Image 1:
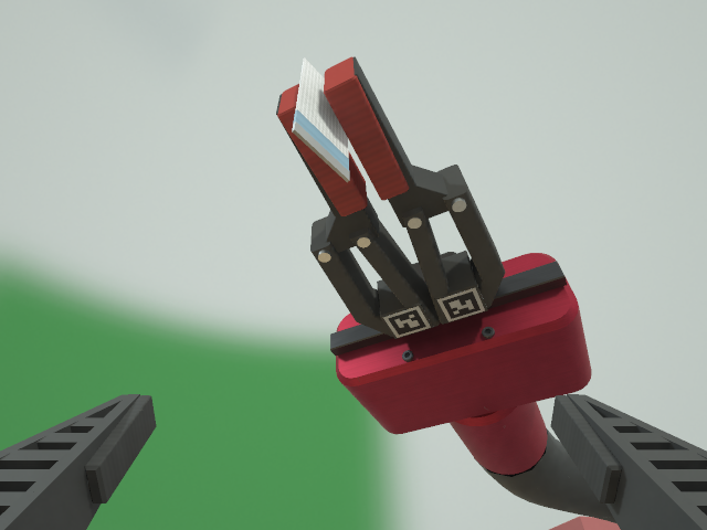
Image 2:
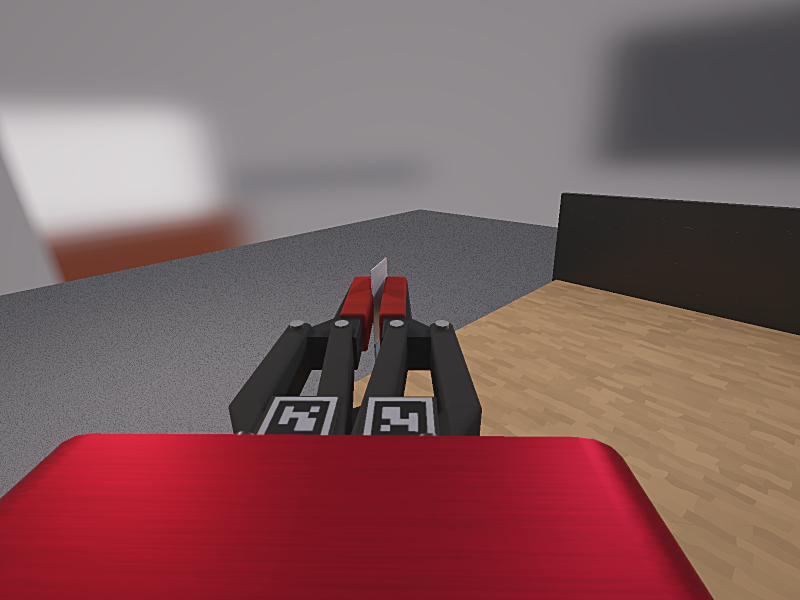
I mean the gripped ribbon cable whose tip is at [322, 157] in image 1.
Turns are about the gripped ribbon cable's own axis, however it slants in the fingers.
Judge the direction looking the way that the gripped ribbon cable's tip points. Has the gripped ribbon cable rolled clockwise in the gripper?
yes
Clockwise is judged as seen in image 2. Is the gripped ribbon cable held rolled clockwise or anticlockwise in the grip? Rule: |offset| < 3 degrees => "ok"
clockwise
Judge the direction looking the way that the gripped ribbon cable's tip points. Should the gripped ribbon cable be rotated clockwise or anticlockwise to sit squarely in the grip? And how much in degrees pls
16 degrees anticlockwise
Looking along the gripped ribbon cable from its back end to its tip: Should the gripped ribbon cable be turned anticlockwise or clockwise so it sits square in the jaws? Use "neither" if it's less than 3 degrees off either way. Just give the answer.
anticlockwise
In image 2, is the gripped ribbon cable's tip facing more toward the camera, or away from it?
away
